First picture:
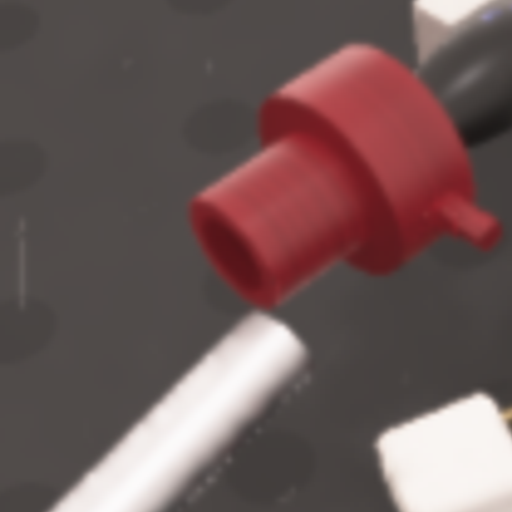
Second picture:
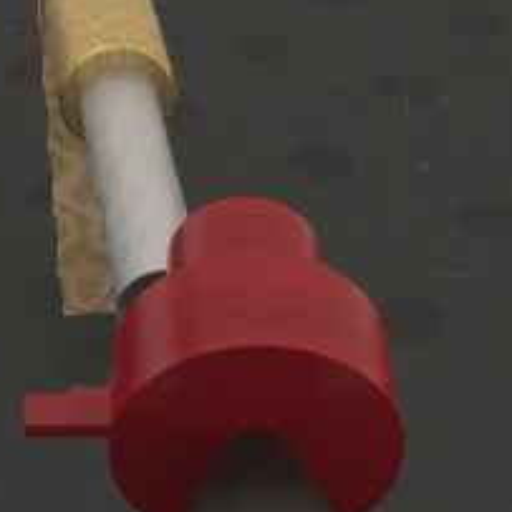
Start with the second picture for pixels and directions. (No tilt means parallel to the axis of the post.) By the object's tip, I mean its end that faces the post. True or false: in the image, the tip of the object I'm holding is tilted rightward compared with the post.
True
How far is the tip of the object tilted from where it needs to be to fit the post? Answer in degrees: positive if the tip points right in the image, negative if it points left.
+8°
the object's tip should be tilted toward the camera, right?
no
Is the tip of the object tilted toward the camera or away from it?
toward
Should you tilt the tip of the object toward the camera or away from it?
away
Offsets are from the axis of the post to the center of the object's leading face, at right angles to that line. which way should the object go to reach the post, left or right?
left
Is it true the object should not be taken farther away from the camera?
No
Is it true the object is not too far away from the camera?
Yes
